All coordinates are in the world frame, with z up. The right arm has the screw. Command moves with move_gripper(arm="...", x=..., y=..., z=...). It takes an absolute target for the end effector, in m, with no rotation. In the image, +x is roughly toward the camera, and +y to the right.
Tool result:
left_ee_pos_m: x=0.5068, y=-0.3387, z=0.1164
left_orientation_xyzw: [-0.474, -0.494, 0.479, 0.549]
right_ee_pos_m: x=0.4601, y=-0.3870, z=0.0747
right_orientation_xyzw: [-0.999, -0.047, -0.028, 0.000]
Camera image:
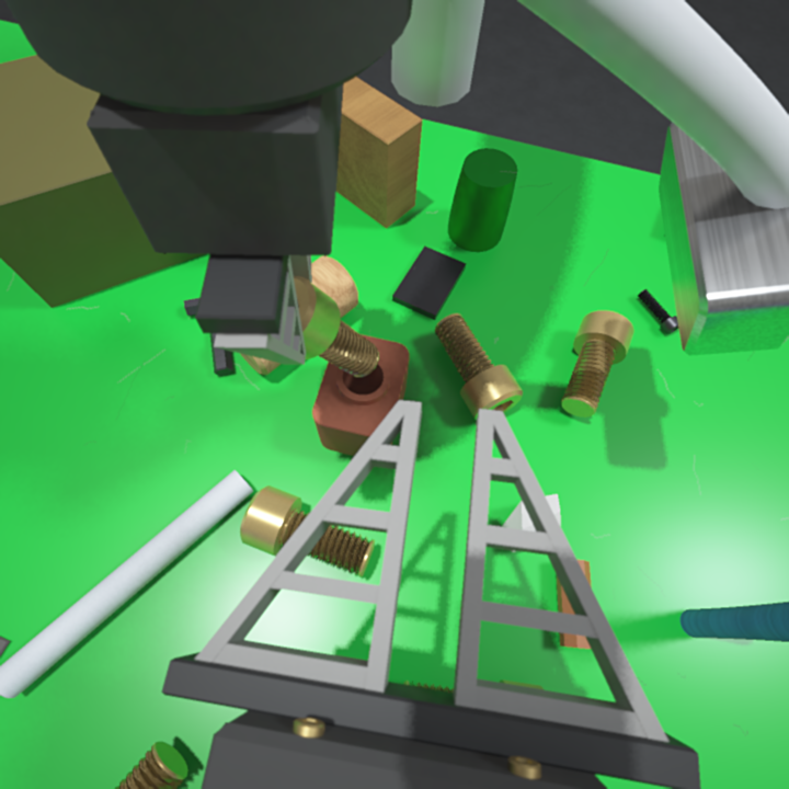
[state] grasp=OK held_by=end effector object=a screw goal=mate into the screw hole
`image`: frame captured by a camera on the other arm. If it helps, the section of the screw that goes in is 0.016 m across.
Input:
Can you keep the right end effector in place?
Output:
move_gripper(arm="right", x=0.4601, y=-0.3870, z=0.0747)
